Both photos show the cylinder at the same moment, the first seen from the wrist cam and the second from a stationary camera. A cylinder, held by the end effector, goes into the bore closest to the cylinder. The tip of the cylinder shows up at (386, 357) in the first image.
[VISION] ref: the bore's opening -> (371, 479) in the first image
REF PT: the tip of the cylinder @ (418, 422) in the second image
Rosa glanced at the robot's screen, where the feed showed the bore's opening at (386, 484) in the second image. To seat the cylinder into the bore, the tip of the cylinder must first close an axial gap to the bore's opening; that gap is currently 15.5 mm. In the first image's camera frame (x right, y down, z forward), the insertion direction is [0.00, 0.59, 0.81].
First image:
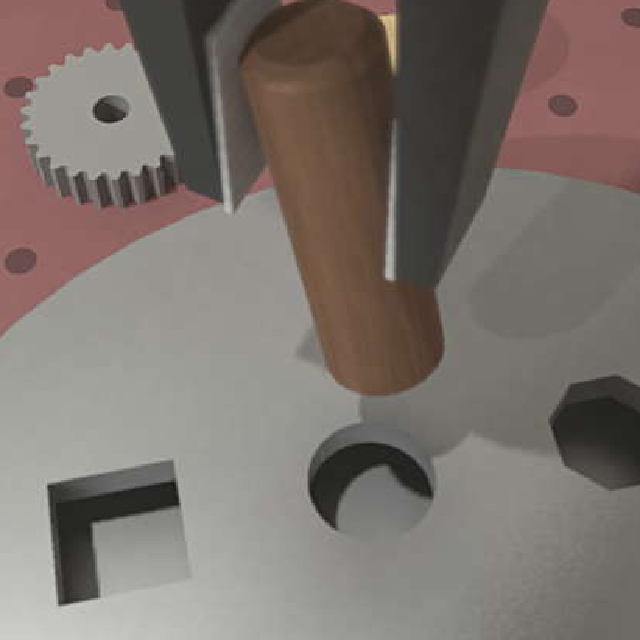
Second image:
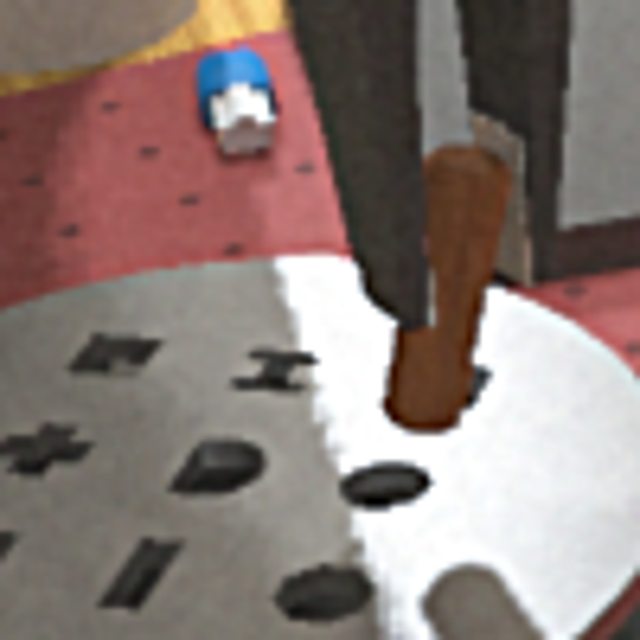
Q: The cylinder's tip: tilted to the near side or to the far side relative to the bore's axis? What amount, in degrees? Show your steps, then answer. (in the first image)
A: If it were straight, the cylinder would be seen about 30° from end-on
It's seen about 41° from end-on
Its upper end leans 41 - 30 = 11° to the far side, so its tip points to the near side
Answer: 11 degrees to the near side
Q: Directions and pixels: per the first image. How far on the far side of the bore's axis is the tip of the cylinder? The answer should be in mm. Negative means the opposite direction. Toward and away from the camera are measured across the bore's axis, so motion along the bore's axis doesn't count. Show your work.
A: The first image: tip at (386, 357), bore at (371, 479)
The second image: tip at (418, 422), bore at (386, 484)
Let g be the gap along the axis, d the offset away from the first image's camera, and s the offset to the right in the first image
s ≈ 0.9 mm
In the first image it looks 14.5 mm out along the axis: 0.42 g + 0.91 d - 0.01 s = 14.5
In the second image it looks 9.6 mm out along the axis: 0.84 g - 0.34 d - 0.43 s = 9.6
Solving: g = 15.5 mm, d = 8.8 mm
Answer: +8.8
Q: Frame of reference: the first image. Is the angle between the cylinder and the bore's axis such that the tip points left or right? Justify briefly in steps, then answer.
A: Tip at (386, 357)
30 mm back along its center line: (342, 173)
If it were straight, that would be at (396, 210)
The difference has a component of 56.7 px left
At about 9.72 px/mm, that's 56.7 / 9.72 = 5.8 mm
Its upper end leans asin(5.8 / 30) = 11° that way, so its tip points right
Answer: right
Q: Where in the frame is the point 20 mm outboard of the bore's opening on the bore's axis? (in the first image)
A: (375, 405)
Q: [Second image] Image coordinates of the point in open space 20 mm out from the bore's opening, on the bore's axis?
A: (375, 384)
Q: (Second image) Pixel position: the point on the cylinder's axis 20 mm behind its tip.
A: (439, 315)
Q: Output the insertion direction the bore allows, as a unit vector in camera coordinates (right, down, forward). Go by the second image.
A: [0.03, 0.86, 0.51]
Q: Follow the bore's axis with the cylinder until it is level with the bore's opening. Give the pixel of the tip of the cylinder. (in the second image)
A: (426, 500)
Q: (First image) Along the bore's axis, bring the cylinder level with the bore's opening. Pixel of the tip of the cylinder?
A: (382, 417)
